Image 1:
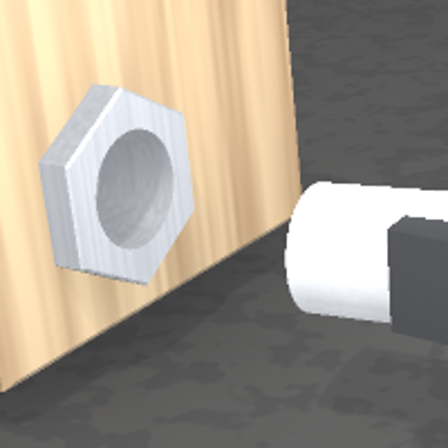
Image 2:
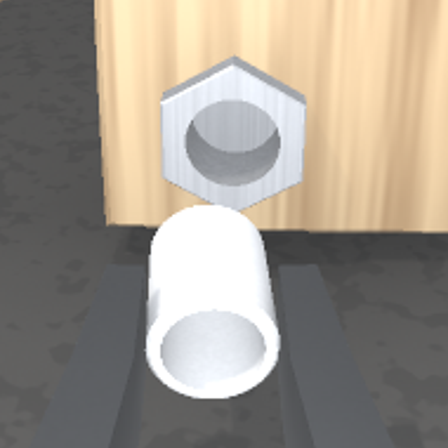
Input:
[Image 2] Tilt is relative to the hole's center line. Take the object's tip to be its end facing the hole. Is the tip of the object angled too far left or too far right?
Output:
Too far left
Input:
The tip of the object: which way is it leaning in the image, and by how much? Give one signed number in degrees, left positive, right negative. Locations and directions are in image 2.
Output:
5°
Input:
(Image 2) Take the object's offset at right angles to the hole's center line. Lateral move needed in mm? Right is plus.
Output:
2.1 mm
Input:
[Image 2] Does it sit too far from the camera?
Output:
Yes.
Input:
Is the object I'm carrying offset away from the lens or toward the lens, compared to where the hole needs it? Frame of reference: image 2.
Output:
It's offset away from the lens.
